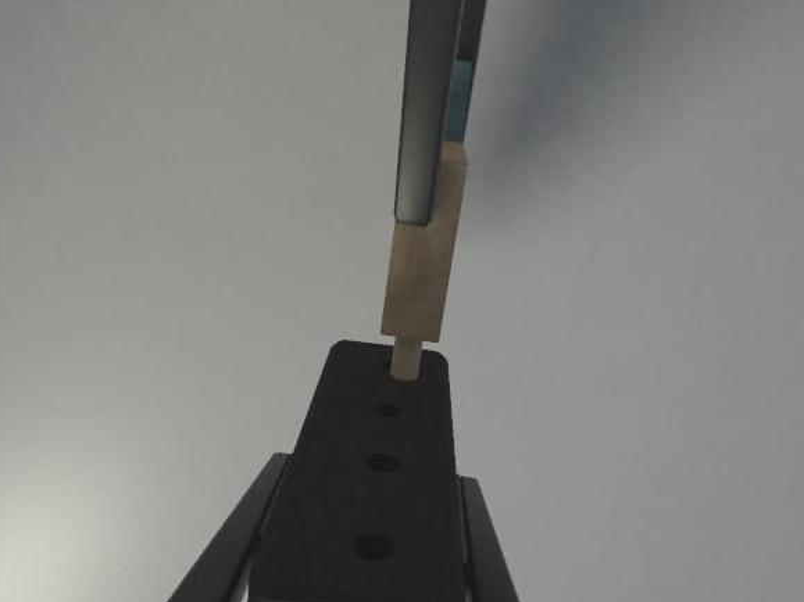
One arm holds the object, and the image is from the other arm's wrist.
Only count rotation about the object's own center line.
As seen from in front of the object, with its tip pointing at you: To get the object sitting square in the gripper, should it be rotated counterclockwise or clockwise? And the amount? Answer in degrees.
counterclockwise, 6 degrees
